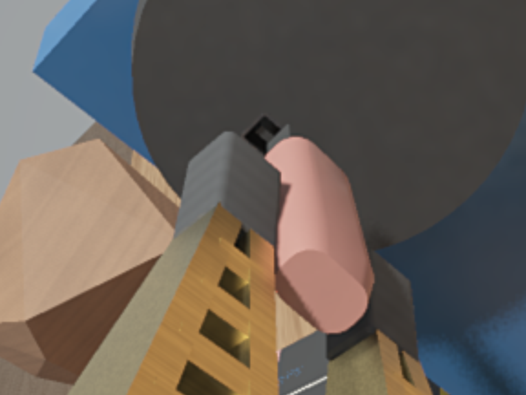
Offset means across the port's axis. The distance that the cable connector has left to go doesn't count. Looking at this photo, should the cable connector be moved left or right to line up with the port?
It should be moved left.
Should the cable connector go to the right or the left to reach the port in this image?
The left
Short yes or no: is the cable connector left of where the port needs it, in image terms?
No
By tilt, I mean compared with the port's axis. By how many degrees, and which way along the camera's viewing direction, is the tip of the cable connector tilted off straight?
7° away from the camera
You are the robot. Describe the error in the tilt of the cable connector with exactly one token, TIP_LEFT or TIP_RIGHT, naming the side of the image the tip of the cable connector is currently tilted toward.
TIP_RIGHT
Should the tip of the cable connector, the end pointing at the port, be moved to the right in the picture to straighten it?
No
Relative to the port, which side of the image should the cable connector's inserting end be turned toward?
Left
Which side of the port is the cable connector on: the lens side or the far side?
the lens side
